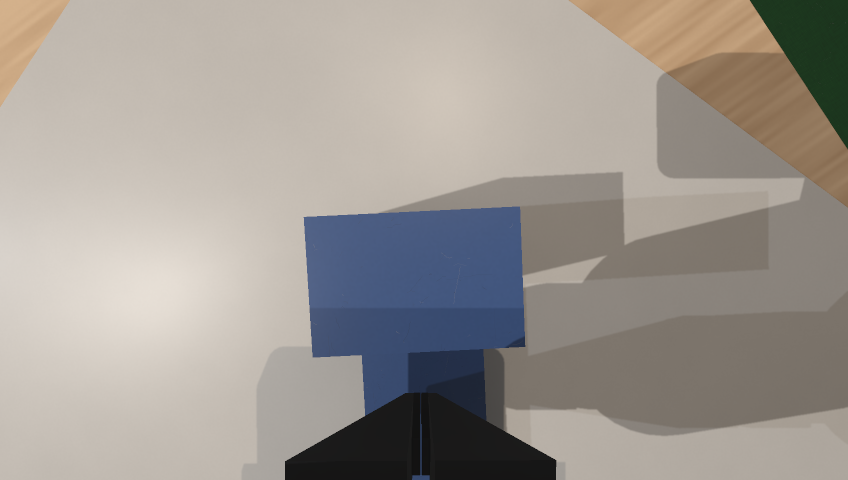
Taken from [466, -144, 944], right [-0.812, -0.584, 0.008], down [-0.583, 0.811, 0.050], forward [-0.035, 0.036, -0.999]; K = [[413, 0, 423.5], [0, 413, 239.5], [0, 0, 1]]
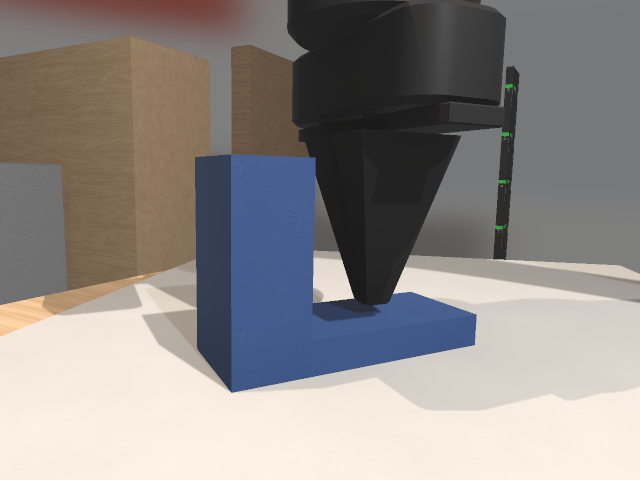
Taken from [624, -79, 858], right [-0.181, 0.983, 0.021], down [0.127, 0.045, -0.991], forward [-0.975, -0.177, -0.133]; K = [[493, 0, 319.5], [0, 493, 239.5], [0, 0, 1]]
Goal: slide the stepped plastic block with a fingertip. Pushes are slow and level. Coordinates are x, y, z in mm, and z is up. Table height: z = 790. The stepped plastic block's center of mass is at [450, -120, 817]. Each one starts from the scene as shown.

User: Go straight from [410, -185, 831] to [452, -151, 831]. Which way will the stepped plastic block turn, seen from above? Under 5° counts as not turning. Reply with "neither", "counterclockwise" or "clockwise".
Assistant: counterclockwise

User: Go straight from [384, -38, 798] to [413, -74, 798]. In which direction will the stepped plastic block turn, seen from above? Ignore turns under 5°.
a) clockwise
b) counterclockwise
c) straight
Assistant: c

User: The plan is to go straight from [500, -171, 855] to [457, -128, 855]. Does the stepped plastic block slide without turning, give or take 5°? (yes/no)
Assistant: yes

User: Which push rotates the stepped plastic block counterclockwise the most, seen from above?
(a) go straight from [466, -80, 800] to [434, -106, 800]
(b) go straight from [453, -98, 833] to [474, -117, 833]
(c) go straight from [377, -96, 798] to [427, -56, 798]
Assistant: (a)
